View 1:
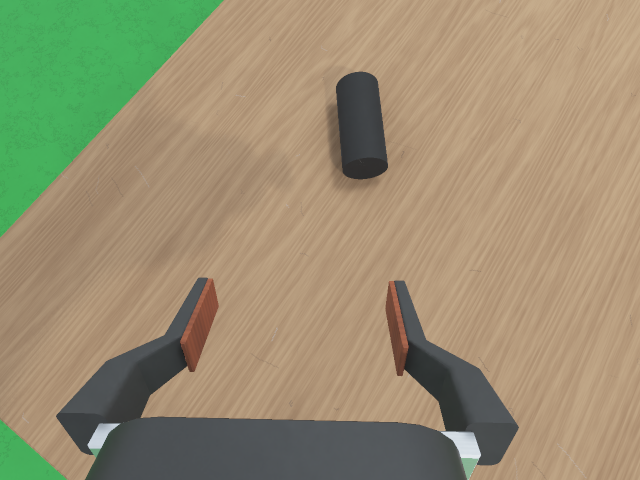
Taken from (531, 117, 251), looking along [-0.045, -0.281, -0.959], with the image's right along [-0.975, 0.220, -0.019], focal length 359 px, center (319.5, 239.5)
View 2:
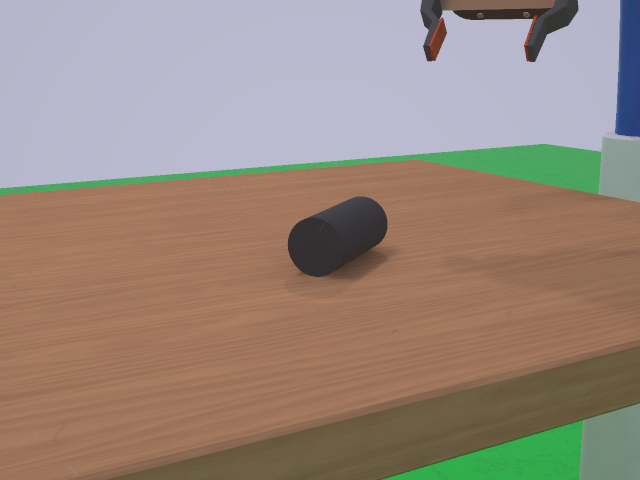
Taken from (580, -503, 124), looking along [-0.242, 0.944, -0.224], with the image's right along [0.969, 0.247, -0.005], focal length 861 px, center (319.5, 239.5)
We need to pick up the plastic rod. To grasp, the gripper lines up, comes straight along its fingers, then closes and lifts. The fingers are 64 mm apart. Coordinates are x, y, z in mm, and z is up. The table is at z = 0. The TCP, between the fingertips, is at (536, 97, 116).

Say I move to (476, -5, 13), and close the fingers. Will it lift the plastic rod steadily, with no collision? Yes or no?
Yes

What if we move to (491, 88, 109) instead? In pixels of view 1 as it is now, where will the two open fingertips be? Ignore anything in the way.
(327, 249) and (486, 251)

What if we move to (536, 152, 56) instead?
(268, 419) and (398, 422)
